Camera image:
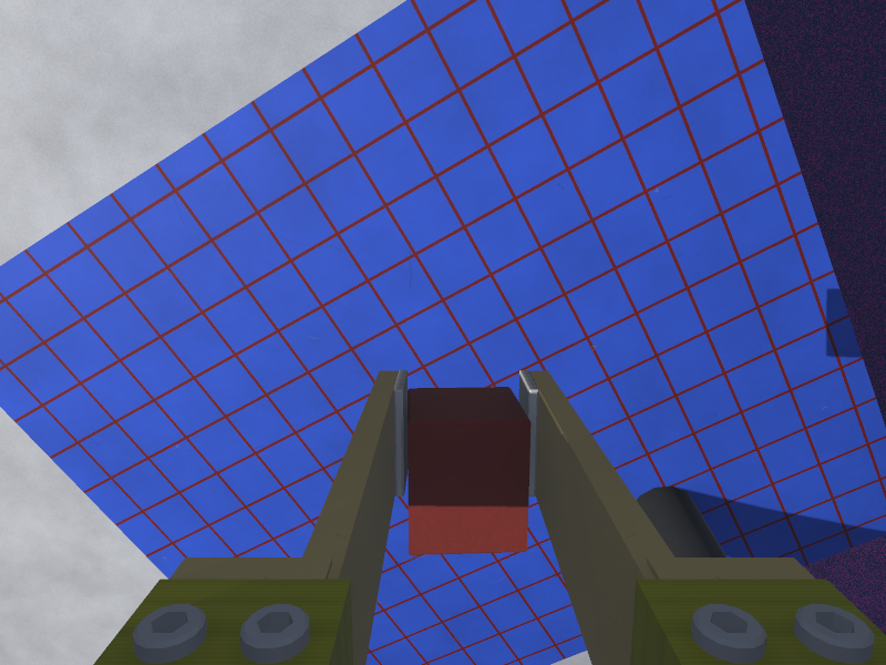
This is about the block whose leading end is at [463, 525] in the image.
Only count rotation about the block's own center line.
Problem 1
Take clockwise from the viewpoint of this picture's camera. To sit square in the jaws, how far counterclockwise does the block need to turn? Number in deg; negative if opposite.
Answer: -3
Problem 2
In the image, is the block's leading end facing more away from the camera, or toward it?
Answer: Away
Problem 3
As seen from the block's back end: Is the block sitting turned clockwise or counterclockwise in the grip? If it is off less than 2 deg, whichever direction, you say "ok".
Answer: Counterclockwise
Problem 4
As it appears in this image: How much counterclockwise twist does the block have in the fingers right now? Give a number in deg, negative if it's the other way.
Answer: +3
